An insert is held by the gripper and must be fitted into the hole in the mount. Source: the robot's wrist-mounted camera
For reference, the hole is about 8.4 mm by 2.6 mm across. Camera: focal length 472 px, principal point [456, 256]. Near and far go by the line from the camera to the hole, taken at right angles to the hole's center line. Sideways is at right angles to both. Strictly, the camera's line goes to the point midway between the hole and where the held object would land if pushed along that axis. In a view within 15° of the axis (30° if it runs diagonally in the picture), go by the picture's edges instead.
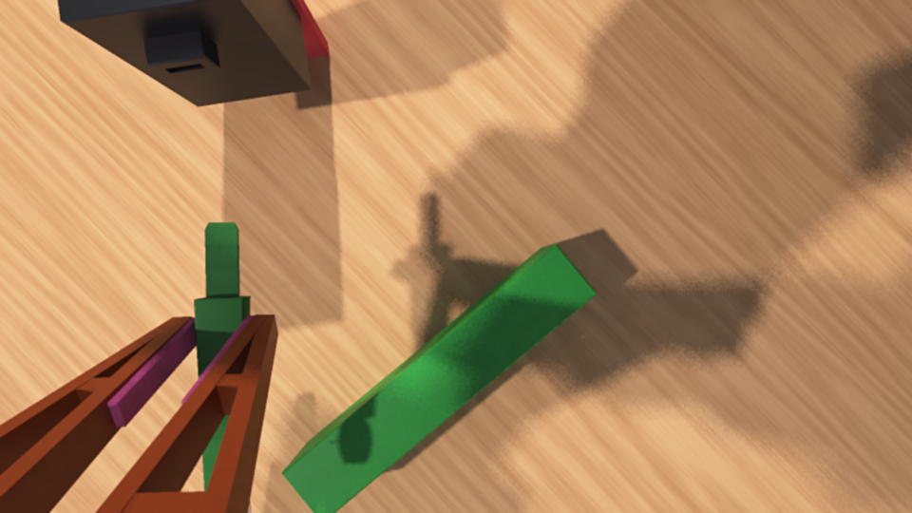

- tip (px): [221, 222]

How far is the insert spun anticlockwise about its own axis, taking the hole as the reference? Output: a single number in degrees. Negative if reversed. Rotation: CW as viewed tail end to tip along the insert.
-11.6
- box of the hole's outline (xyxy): [164, 63, 205, 73]

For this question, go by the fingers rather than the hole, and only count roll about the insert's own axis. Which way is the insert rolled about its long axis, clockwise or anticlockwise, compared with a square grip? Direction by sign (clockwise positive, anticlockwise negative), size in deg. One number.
+11.6

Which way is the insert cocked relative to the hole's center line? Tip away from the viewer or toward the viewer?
toward

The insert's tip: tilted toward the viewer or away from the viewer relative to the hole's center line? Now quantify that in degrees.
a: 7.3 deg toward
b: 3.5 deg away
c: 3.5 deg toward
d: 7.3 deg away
c
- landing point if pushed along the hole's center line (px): [201, 79]

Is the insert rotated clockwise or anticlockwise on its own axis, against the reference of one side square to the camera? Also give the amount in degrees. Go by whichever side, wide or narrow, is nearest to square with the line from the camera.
14.5 deg anticlockwise
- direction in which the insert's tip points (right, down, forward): [-0.03, -1.00, 0.02]
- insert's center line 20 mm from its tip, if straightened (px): [233, 303]

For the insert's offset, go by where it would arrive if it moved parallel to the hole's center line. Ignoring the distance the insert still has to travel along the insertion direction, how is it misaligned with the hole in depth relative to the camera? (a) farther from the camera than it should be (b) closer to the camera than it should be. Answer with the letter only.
a

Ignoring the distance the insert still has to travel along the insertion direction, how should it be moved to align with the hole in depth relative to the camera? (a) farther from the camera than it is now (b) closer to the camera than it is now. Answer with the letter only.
b

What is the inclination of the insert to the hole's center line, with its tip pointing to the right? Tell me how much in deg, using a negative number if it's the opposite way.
+6.4

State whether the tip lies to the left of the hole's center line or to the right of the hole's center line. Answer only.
right
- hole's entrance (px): [185, 68]
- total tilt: 7.3 deg
